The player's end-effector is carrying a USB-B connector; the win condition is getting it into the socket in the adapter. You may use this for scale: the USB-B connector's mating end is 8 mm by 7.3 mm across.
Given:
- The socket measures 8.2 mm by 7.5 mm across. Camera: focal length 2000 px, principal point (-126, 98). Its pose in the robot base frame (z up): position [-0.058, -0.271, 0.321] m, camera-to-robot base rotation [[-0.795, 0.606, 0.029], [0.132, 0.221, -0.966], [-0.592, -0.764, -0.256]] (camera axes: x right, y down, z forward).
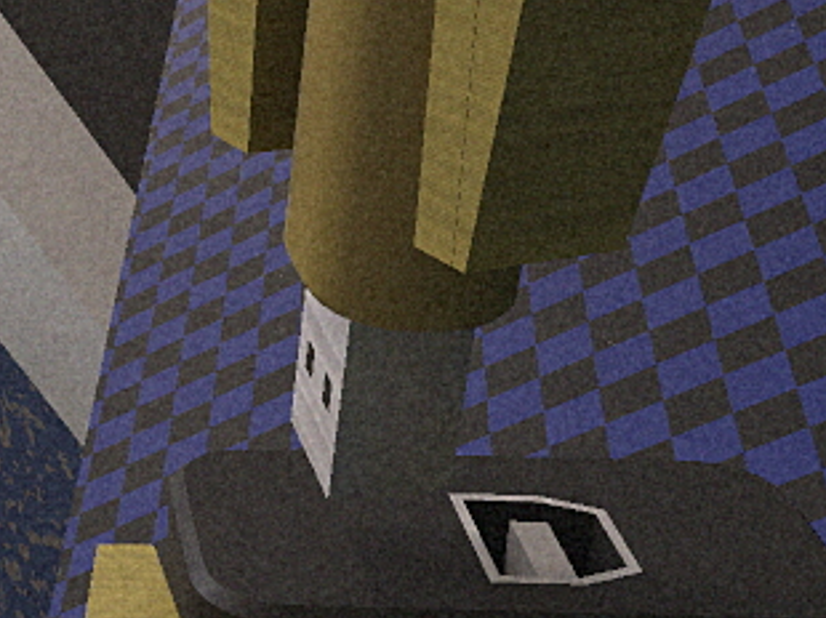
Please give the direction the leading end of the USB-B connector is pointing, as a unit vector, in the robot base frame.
[0.58, -0.19, -0.79]
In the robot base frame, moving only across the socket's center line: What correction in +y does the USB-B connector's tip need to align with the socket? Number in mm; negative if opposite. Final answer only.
1.4
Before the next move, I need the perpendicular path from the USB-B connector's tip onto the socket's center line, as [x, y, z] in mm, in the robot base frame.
[-8.3, 1.4, -6.3]
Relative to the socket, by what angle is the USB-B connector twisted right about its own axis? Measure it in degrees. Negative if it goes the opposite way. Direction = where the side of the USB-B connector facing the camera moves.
5
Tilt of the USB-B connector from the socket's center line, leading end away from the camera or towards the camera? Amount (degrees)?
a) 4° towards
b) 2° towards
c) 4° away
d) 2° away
c
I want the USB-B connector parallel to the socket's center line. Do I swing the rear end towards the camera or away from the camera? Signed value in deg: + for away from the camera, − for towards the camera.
4
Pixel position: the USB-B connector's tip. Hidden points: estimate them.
(371, 460)
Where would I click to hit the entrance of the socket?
(545, 538)
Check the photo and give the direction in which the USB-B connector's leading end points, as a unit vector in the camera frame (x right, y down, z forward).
[-0.01, 0.92, 0.40]
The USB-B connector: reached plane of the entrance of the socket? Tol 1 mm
No
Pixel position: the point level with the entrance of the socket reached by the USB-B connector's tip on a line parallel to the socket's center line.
(363, 536)
